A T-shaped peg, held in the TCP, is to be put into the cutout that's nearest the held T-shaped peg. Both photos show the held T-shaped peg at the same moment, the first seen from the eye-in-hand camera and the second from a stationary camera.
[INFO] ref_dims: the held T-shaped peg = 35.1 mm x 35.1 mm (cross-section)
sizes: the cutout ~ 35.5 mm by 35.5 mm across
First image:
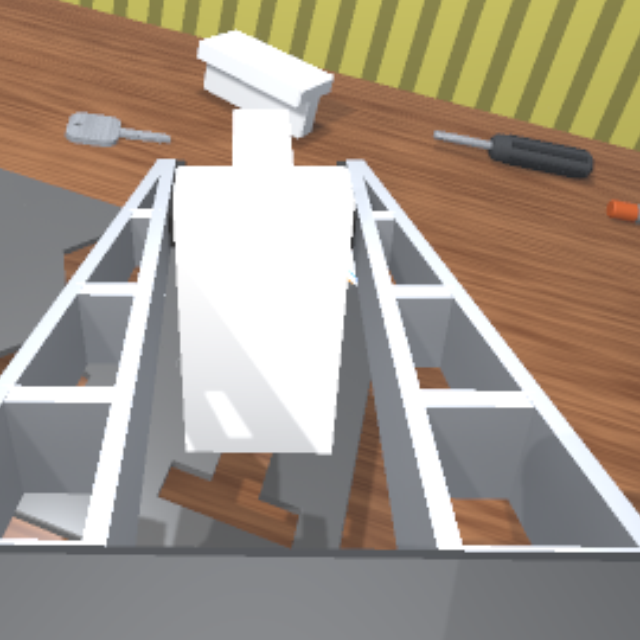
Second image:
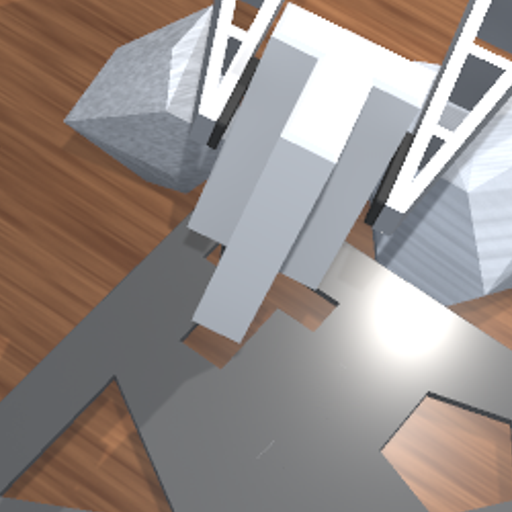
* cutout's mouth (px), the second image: (243, 309)
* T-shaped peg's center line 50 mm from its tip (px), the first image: (260, 247)
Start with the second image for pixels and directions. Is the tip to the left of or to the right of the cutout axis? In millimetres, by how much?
left, 1.7 mm
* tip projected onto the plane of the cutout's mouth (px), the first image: (244, 448)
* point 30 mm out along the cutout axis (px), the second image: (254, 241)
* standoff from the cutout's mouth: 20.1 mm
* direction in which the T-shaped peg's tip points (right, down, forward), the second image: [-0.23, 0.56, 0.80]
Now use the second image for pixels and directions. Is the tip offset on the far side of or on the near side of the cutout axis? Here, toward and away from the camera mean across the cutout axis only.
near side
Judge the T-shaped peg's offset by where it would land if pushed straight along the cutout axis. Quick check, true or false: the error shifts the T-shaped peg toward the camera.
True
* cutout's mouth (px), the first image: (242, 465)
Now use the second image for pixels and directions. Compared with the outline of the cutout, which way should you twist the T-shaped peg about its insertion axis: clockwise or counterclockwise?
Twist it clockwise.
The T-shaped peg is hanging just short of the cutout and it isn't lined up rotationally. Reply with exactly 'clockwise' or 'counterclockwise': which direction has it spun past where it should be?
counterclockwise
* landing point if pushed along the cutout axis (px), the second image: (233, 324)
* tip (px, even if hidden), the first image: (257, 397)
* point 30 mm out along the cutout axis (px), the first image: (263, 385)
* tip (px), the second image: (240, 280)
